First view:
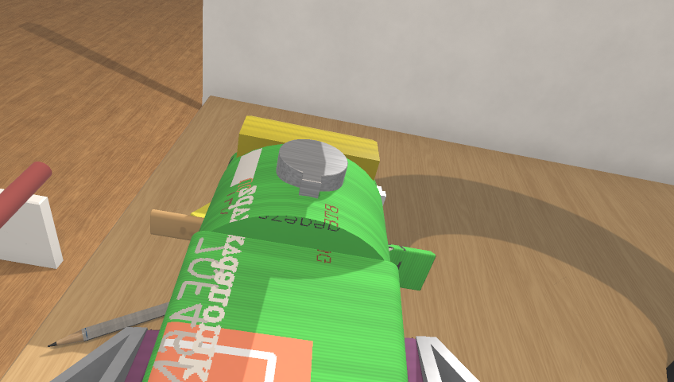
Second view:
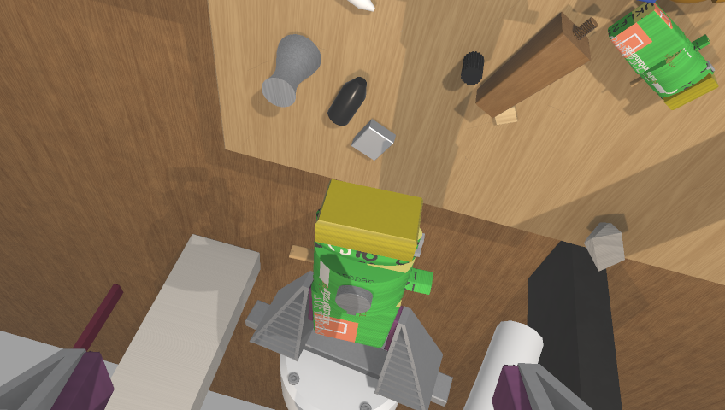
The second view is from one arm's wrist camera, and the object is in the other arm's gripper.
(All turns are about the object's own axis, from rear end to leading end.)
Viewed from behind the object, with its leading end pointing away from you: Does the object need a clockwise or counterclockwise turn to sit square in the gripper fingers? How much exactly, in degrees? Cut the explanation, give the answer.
9.7 degrees counterclockwise
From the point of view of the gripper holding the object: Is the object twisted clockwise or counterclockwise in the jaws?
clockwise
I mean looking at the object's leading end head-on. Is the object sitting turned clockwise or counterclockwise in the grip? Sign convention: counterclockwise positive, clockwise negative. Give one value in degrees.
9.7
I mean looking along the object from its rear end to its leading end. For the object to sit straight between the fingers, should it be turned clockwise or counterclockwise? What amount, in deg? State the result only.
9.7 degrees counterclockwise
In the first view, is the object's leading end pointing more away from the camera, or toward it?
away
